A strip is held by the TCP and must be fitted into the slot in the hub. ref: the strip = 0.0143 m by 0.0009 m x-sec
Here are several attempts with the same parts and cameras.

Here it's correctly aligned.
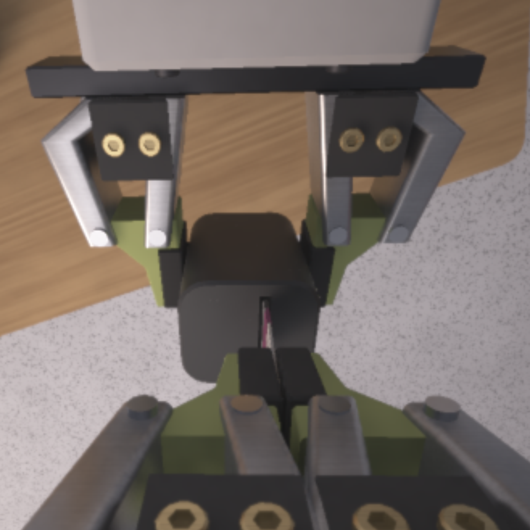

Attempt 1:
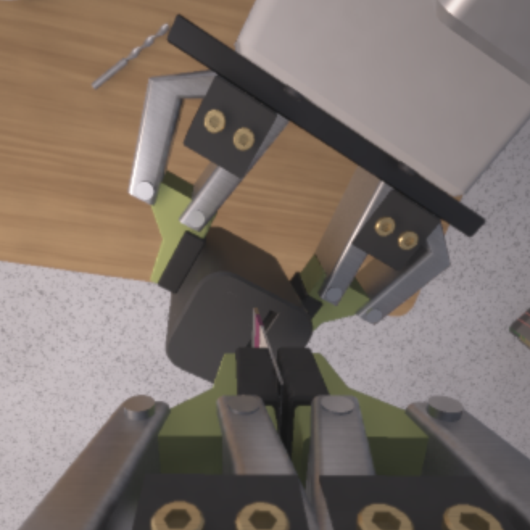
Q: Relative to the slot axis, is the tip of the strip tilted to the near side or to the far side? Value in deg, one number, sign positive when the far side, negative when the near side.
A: -1

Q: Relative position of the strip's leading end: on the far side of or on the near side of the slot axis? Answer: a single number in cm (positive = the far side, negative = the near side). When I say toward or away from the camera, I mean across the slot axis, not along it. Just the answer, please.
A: -0.44

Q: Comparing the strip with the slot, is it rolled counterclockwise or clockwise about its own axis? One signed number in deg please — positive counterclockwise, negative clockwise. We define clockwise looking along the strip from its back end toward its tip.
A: 30

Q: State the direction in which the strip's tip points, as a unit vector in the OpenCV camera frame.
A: [-0.05, -0.47, 0.88]

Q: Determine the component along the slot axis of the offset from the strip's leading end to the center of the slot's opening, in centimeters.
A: 0.66

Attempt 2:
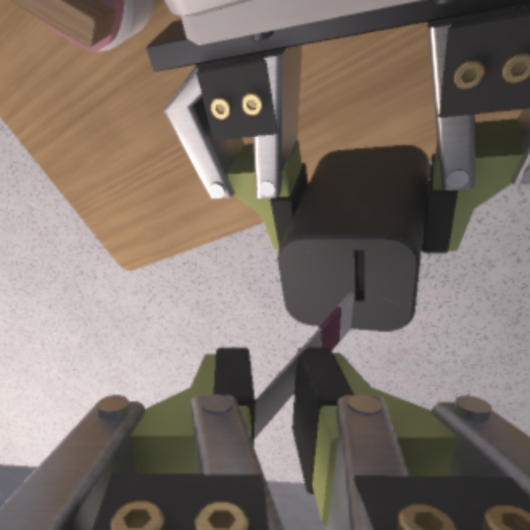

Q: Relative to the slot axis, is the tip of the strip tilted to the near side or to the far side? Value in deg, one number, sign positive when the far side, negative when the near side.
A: -18

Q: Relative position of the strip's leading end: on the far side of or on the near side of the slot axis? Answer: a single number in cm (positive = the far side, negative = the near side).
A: -0.62

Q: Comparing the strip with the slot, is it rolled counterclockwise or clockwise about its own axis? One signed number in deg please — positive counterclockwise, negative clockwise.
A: -10

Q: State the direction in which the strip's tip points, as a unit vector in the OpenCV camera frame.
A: [0.67, -0.71, 0.22]

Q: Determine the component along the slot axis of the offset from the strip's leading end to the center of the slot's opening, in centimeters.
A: 1.99

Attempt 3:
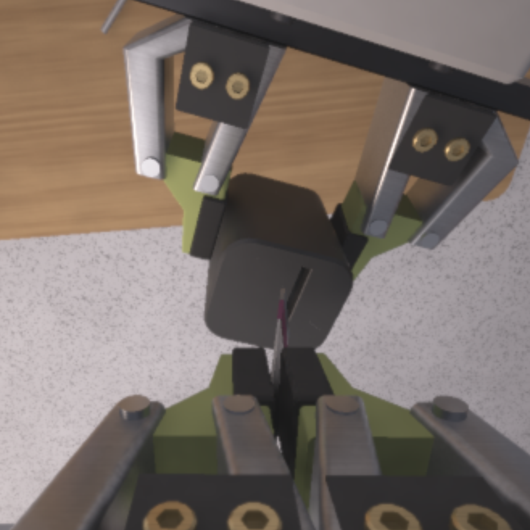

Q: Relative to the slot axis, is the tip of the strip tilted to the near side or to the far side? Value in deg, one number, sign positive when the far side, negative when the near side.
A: -7

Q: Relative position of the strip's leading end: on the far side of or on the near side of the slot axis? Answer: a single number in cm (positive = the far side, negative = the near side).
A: -0.19

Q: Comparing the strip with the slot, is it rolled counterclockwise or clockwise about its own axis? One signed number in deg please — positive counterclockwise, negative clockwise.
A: 24

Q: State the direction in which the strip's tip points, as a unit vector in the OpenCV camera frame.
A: [0.19, -0.72, 0.67]

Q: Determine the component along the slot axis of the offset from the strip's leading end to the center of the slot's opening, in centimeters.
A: 0.91

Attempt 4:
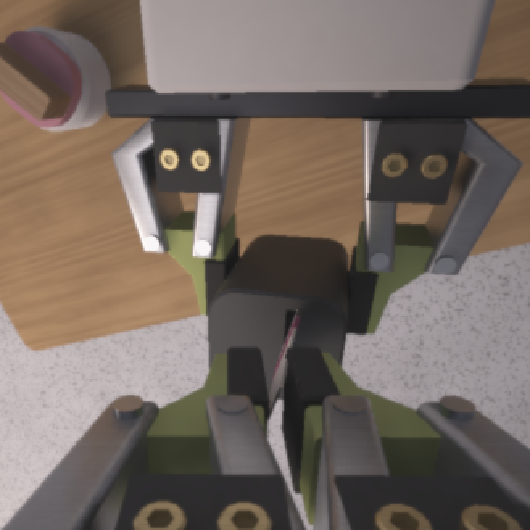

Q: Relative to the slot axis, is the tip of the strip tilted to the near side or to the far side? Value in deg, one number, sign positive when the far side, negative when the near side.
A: 0

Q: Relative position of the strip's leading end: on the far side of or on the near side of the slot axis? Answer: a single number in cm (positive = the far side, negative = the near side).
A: -0.17

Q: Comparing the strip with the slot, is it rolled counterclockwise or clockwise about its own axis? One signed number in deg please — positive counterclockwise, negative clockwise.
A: -14

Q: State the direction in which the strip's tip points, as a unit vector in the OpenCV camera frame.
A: [0.27, -0.47, 0.84]

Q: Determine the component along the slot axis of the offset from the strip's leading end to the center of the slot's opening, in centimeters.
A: 0.02

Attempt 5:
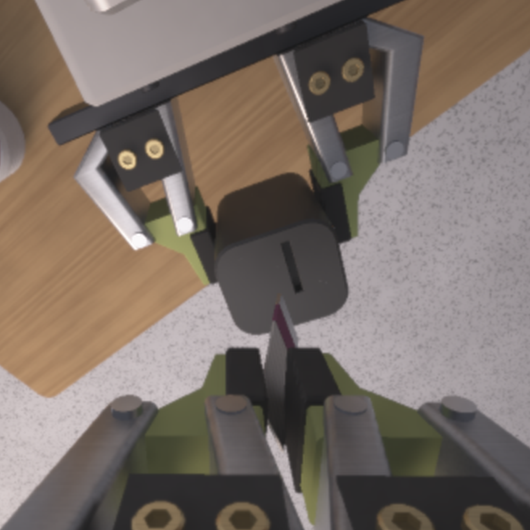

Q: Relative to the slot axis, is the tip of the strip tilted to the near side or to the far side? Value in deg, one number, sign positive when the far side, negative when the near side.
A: -4

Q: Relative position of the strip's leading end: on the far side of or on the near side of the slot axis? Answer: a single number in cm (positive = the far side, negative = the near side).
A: 0.16

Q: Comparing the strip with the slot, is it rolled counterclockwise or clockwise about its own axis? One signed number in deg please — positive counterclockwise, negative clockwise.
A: 2

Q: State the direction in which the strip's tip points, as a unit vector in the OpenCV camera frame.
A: [0.23, -0.66, 0.72]

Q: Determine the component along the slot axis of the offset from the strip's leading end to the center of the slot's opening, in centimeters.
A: 2.13

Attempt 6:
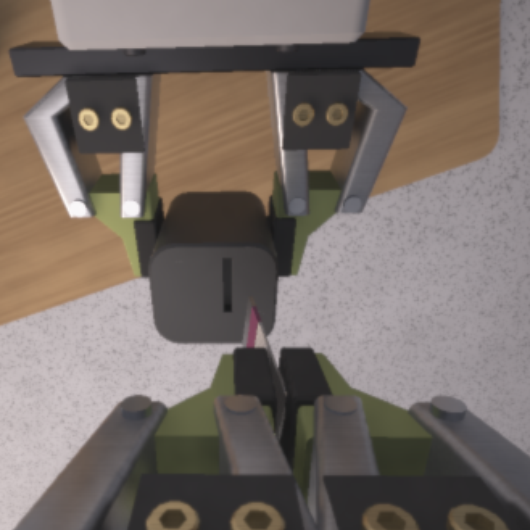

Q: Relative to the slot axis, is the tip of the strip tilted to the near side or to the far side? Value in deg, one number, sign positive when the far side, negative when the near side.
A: -5

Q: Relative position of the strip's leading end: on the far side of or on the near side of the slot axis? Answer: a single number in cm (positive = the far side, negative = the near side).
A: 0.26

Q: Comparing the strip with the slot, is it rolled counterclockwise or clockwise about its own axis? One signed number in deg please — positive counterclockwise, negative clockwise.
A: -5

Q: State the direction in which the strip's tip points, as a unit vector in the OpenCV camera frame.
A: [-0.12, -0.61, 0.78]

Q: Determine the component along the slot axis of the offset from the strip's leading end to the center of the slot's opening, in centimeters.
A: 1.42

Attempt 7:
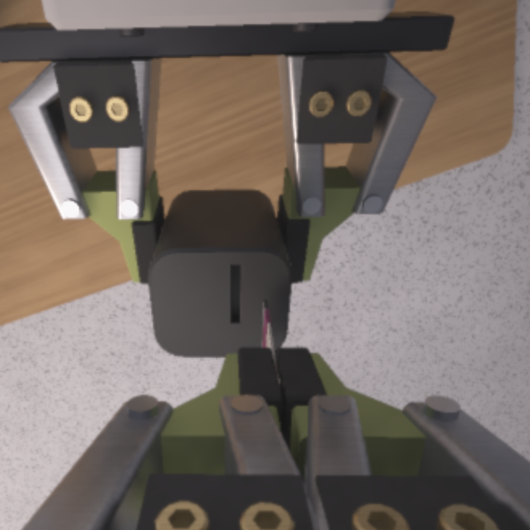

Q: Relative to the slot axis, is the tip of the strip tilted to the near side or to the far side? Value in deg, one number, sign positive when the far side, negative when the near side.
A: 0

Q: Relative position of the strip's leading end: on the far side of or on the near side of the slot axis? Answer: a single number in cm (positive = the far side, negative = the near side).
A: 0.76

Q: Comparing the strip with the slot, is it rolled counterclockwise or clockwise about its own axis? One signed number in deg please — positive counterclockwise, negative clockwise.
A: 0

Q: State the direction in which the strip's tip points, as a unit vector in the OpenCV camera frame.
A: [0.03, -0.56, 0.83]

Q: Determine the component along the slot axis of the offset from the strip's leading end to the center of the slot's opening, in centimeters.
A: 0.28
